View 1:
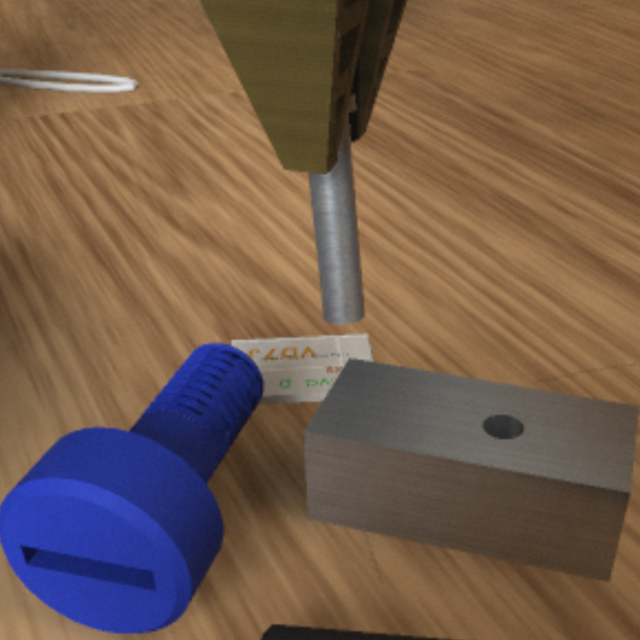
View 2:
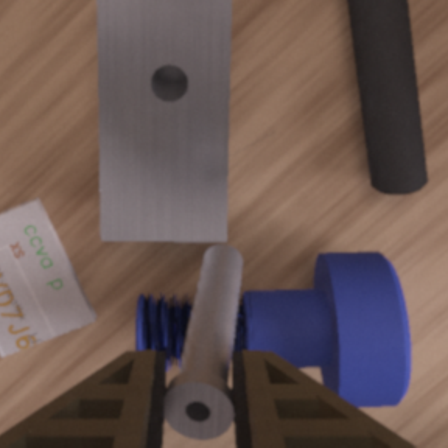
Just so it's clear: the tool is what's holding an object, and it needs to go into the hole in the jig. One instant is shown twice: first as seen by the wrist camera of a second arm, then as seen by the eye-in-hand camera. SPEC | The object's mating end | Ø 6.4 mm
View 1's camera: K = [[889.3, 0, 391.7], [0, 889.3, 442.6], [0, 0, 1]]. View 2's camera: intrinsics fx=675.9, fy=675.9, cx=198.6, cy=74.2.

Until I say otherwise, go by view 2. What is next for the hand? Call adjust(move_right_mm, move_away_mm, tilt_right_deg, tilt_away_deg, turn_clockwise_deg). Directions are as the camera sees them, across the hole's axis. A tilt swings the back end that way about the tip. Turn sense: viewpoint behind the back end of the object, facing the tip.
adjust(-10.0, -24.8, 7, -7, 0)

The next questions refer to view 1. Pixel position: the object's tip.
(344,316)

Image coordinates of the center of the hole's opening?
(503,426)

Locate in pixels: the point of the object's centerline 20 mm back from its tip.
(331,182)

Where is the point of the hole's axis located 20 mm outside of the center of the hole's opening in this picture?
(515,323)

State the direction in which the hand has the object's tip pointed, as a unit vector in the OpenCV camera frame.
[0.07, 0.88, 0.47]

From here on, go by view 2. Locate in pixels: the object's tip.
(223,261)

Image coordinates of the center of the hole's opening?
(169,83)

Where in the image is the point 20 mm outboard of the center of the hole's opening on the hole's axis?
(164,108)

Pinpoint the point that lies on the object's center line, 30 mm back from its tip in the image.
(199,401)

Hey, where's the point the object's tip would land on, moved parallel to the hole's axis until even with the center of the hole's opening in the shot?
(219,209)

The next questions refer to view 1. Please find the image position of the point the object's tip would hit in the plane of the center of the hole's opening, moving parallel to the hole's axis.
(345,433)

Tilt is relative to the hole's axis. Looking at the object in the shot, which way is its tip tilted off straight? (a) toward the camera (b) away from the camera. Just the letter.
a

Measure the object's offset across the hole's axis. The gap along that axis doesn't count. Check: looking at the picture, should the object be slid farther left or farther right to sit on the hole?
Farther right
